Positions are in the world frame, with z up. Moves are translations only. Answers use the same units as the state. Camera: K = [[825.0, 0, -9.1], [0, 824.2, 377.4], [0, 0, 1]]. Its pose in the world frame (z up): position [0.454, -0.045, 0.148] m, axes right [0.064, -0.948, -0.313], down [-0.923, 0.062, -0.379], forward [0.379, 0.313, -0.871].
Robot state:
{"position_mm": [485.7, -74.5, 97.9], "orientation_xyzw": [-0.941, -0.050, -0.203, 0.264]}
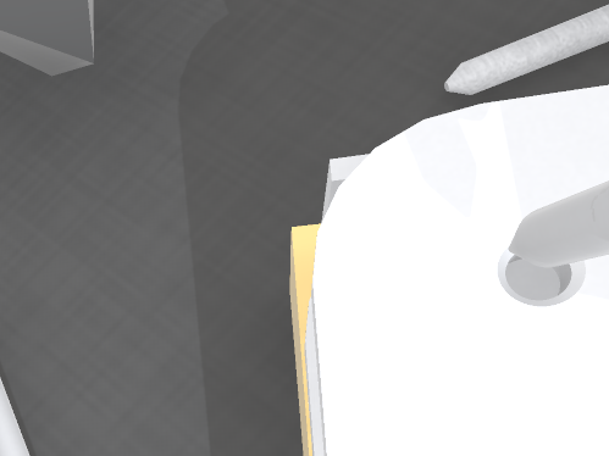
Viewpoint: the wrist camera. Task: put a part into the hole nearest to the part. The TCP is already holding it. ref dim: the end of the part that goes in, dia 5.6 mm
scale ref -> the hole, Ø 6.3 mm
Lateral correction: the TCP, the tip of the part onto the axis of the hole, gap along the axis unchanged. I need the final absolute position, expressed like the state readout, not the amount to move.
[485.6, -78.9, 97.9]

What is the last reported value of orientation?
[-0.941, -0.050, -0.203, 0.264]

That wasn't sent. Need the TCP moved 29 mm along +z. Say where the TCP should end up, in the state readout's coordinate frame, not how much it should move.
[485.7, -74.5, 126.9]
